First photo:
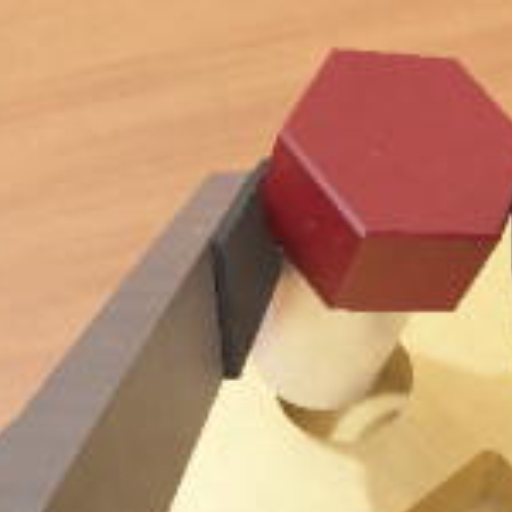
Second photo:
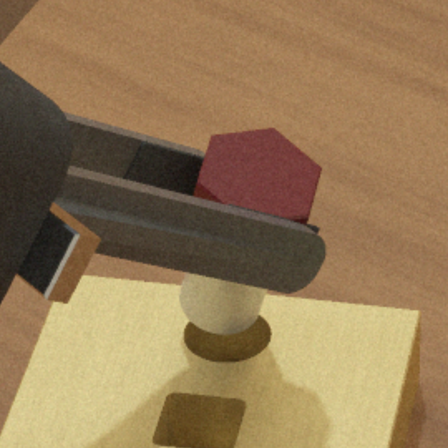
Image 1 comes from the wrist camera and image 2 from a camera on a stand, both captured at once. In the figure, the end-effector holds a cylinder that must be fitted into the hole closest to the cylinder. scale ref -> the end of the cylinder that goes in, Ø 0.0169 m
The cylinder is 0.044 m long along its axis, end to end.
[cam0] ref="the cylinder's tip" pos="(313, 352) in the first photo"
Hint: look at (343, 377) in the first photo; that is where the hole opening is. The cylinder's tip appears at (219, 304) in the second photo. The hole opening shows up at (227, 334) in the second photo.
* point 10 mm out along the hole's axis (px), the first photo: (335, 339)
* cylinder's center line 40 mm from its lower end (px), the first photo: (402, 162)
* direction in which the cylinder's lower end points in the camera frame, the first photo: [-0.31, 0.55, 0.78]
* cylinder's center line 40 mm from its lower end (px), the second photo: (256, 187)
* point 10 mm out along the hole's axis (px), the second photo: (226, 297)
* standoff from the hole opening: 5.8 mm
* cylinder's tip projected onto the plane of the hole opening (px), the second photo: (219, 325)
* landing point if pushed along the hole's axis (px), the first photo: (318, 374)

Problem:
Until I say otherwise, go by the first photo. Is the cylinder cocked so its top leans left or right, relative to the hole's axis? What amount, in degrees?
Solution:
right, 18 deg

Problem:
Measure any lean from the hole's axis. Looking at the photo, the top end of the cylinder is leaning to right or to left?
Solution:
right

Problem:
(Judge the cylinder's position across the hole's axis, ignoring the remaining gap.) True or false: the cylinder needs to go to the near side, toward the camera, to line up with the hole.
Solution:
True

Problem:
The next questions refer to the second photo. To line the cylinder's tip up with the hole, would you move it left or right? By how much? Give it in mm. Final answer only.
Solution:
right, 1.6 mm

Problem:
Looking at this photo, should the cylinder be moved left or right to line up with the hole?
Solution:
It should be moved right.
